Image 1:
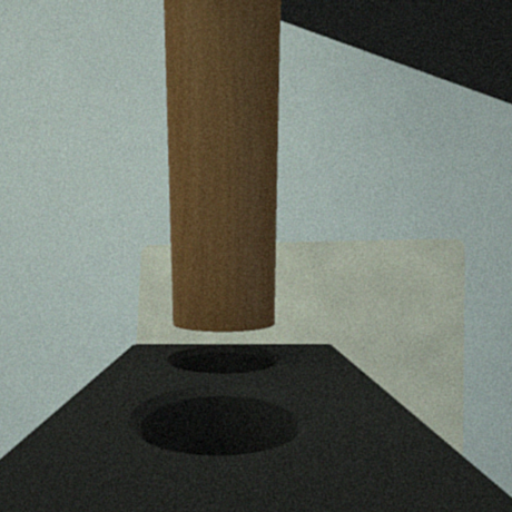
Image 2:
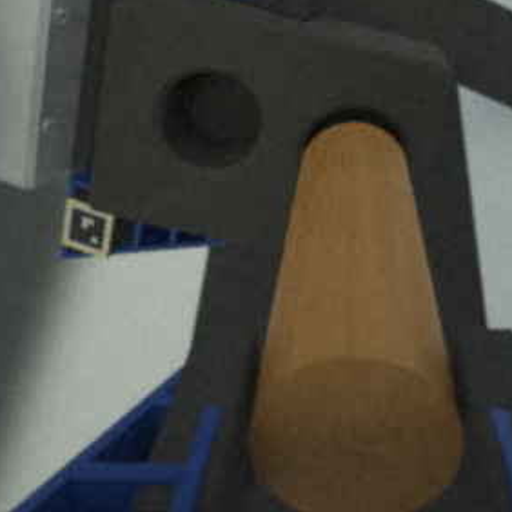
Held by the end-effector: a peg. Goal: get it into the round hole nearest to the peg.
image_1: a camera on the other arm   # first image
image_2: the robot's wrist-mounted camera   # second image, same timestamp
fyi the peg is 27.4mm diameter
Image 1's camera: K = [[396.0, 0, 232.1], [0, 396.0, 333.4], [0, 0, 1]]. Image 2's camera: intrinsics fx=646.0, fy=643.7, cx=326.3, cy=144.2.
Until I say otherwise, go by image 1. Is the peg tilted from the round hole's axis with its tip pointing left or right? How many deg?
0°

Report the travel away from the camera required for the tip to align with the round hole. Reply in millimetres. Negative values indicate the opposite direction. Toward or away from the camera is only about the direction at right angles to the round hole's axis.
0.0

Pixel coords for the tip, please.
[223, 323]

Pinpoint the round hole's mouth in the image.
[224, 357]

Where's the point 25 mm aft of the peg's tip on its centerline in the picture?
[223, 227]

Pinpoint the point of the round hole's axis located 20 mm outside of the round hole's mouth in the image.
[223, 284]

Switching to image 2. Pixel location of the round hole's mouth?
[353, 158]

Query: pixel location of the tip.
[353, 172]

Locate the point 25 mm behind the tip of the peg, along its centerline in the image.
[353, 216]

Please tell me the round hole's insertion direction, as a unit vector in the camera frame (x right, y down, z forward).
[0.04, -0.35, 0.94]

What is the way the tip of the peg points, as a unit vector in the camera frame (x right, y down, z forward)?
[0.04, -0.35, 0.94]

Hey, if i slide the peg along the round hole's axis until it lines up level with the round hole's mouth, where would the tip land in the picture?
[353, 158]

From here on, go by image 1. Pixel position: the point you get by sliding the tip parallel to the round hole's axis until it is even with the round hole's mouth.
[224, 357]
